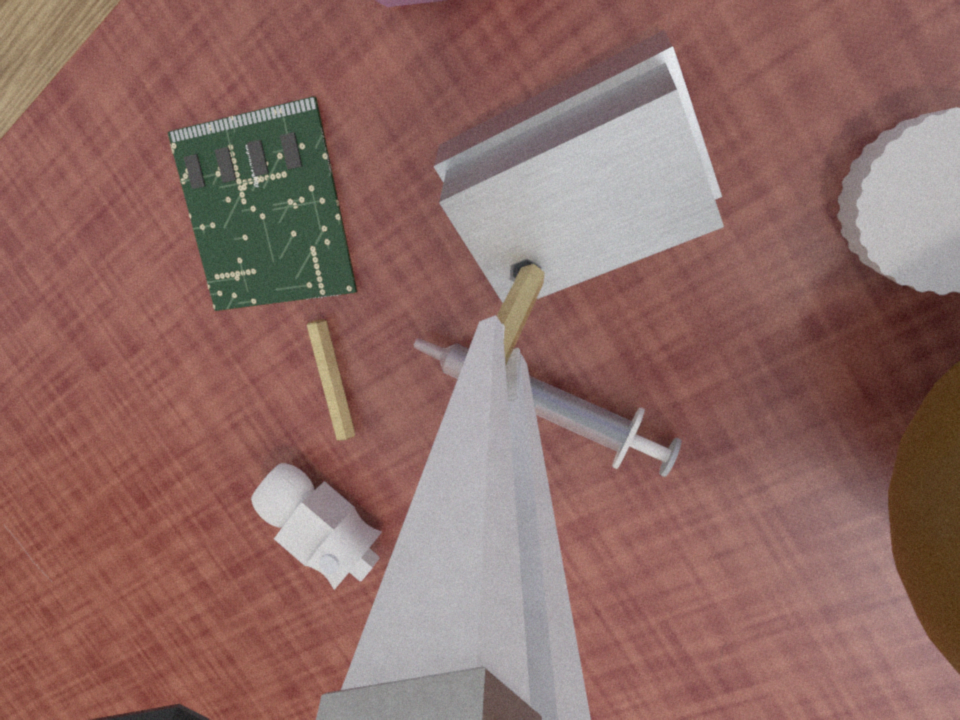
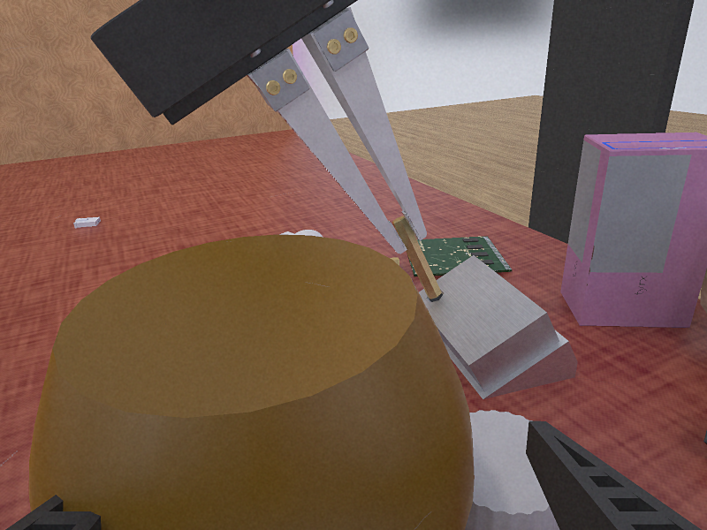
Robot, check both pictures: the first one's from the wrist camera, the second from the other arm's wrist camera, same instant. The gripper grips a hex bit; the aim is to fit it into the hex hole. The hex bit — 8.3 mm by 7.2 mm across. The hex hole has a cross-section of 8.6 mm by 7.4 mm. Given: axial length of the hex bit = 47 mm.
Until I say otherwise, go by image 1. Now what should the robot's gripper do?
Swing the hex bit's tail end 15° to the right, pivoting on its leading end. Shift the hex bit 2.3 mm to the left and 0.8 mm further from the camera. Then slide it straight in.

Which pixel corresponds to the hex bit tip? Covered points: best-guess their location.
(533, 274)

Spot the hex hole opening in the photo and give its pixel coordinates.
(525, 273)

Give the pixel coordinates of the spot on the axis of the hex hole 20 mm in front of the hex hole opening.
(524, 314)

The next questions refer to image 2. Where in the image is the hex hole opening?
(435, 295)

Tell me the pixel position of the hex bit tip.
(435, 295)

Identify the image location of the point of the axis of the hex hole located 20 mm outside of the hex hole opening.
(419, 269)

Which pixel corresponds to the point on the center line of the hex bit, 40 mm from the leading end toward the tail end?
(404, 230)

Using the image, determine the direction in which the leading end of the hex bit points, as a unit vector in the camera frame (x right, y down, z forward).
[0.44, 0.86, 0.25]

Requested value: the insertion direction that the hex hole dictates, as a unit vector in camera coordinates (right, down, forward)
[0.49, 0.73, 0.48]

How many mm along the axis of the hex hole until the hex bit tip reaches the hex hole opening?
1.9 mm

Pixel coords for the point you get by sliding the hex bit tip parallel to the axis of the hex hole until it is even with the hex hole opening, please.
(436, 297)

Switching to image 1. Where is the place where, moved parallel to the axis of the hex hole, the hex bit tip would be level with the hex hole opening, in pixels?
(533, 271)
